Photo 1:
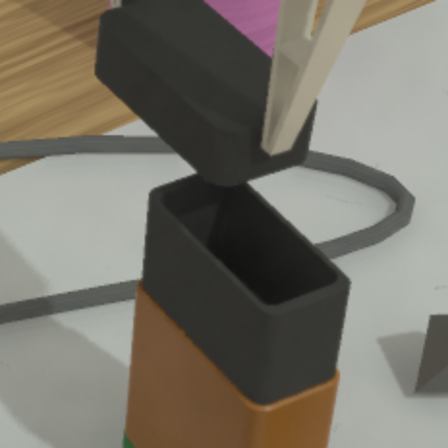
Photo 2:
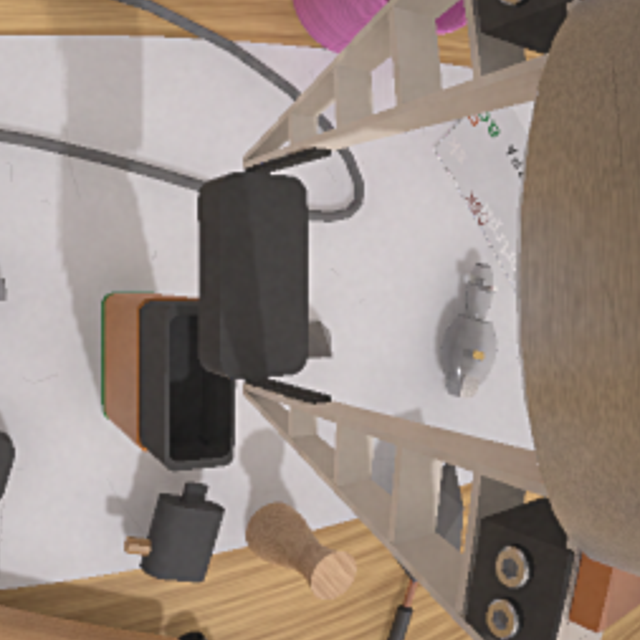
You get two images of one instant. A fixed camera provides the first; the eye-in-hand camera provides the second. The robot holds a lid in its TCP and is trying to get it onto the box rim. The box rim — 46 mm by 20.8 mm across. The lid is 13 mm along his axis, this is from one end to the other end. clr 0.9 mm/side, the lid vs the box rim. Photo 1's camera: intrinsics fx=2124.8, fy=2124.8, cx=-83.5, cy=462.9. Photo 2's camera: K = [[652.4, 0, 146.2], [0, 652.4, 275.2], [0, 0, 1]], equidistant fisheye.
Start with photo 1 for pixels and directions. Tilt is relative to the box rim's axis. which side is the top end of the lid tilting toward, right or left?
right

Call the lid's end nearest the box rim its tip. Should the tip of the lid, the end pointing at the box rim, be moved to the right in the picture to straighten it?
Yes

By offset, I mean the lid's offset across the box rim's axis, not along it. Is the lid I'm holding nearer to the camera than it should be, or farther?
It's farther than it should be.

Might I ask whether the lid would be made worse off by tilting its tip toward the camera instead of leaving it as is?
Yes

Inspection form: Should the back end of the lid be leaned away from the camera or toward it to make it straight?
The back end should be leaned 2° toward the camera.

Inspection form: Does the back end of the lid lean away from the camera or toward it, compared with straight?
The back end leans 2° away from the camera.

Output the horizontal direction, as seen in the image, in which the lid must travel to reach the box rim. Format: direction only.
right
